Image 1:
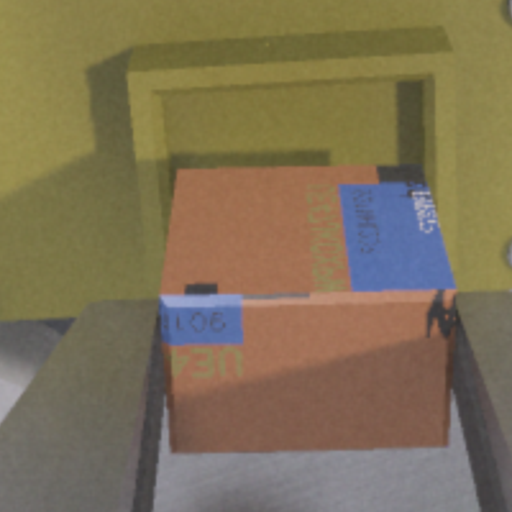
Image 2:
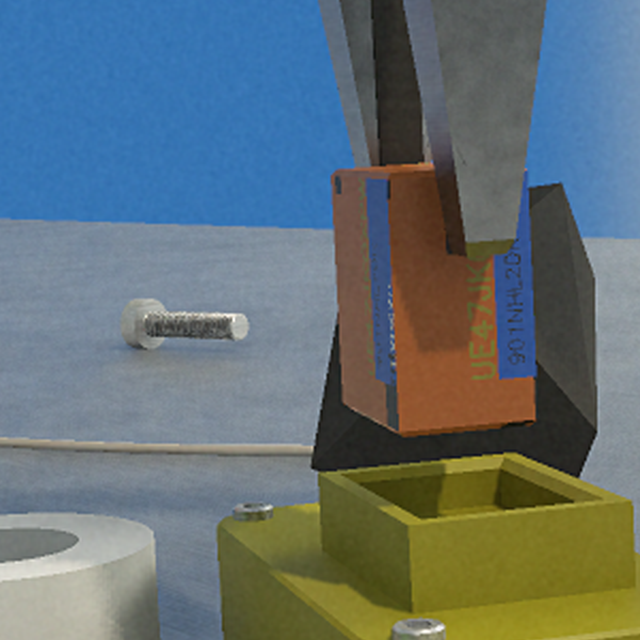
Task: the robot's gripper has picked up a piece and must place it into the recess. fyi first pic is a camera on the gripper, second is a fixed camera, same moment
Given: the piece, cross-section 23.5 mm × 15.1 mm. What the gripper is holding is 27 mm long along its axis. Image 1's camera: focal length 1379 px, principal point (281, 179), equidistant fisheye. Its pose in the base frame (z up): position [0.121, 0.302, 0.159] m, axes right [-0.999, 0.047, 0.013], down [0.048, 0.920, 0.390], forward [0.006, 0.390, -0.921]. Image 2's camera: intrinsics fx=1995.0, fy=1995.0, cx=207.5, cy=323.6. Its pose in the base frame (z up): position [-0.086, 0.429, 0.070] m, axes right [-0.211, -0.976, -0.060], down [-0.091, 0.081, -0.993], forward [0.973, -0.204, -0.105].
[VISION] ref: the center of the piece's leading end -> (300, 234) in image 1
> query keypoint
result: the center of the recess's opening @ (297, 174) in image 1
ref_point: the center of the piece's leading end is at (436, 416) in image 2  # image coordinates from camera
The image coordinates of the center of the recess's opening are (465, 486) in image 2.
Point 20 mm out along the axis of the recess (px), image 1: (302, 261)
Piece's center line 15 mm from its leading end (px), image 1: (305, 306)
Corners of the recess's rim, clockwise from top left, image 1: (160, 99), (424, 83), (427, 246), (176, 262)
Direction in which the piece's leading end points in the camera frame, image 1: [-0.01, -0.39, 0.92]
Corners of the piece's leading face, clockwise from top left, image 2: (350, 408), (465, 398), (530, 425), (404, 436)
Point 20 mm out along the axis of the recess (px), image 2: (457, 306)
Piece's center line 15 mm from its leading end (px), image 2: (429, 280)
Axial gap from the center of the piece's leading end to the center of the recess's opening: 8.1 mm
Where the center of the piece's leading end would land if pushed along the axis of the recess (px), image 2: (439, 488)
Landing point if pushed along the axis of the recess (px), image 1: (298, 201)
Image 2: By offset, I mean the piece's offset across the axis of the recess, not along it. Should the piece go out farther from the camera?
Yes
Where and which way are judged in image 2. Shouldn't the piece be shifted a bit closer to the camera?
No
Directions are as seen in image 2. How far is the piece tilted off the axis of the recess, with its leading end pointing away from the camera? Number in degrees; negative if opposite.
0
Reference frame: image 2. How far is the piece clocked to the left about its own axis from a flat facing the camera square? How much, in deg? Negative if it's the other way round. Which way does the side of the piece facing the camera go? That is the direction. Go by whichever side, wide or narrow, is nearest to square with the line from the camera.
-17
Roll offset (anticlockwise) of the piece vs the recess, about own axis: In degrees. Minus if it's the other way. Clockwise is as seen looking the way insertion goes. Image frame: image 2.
-3
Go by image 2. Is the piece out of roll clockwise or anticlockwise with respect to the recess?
Clockwise
